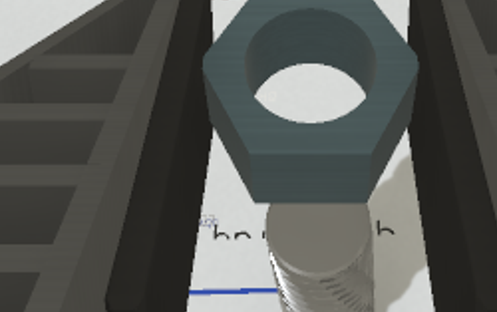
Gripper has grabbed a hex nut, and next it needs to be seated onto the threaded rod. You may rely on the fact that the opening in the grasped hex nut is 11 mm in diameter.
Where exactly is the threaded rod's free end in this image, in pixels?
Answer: x=317, y=220
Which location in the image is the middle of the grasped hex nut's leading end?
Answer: x=310, y=116
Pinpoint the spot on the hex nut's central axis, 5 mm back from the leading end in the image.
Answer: x=310, y=85
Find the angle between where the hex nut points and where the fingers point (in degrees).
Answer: 71.4°
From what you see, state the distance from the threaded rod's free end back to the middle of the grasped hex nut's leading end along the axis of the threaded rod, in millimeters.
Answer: 8 mm
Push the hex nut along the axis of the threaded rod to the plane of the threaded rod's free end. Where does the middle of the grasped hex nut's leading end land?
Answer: x=316, y=161
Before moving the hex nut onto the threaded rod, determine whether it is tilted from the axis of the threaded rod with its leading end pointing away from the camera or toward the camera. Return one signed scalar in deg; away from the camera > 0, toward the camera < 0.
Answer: 0.7
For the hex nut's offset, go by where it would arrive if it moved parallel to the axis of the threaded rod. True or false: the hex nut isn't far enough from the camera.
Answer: False
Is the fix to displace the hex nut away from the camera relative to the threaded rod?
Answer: No
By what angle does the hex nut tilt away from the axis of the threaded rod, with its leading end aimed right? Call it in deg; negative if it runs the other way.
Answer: -3.7
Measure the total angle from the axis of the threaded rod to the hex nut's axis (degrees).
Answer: 3.8°
